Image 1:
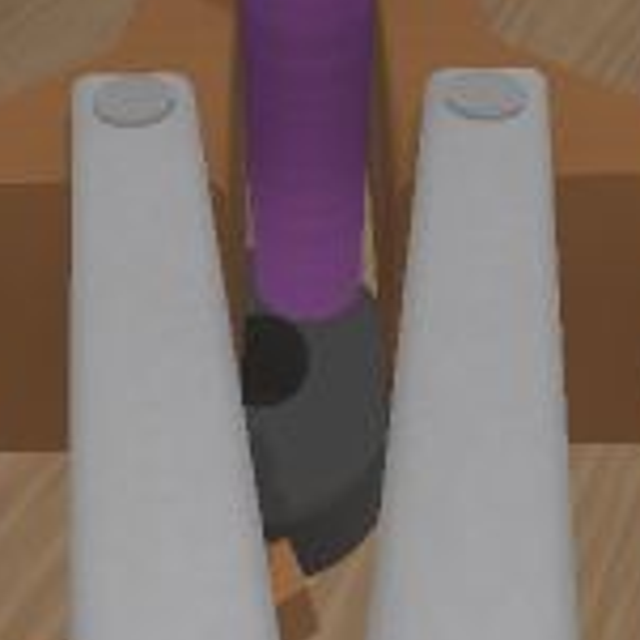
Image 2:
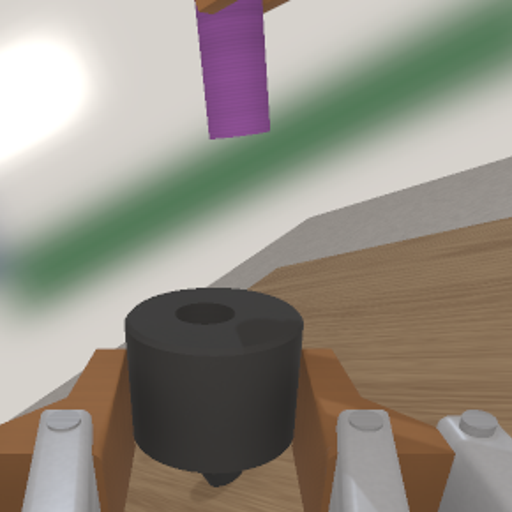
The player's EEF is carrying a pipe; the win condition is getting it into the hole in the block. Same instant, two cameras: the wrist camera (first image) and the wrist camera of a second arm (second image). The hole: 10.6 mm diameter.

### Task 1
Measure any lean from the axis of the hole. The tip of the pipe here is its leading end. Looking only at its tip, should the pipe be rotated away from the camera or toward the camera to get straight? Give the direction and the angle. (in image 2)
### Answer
Away from the camera, 2.9°

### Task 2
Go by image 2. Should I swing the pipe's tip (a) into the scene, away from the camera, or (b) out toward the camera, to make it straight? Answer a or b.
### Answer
a

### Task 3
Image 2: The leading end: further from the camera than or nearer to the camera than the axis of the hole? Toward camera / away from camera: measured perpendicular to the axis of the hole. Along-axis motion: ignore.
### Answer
Further

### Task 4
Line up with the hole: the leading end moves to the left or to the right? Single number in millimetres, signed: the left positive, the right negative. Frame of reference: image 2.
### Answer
+5.4

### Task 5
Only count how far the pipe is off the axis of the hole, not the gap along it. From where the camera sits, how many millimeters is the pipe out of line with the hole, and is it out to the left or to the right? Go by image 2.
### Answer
5.4 mm, to the right

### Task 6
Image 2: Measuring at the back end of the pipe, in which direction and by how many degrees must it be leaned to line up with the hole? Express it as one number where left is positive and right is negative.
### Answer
-6.8°
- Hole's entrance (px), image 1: (260,359)
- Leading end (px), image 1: (308,274)
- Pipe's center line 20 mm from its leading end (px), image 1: (307,129)
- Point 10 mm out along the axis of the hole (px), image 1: (257,319)
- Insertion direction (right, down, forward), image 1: [0.01, 0.57, 0.82]
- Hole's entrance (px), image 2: (205,313)
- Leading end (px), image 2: (239,134)
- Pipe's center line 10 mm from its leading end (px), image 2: (233,59)
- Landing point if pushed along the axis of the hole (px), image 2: (235,306)
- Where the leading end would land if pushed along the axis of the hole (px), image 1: (308,393)

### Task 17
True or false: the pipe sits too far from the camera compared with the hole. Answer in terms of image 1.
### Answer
False

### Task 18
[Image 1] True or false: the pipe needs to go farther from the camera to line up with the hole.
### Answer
True
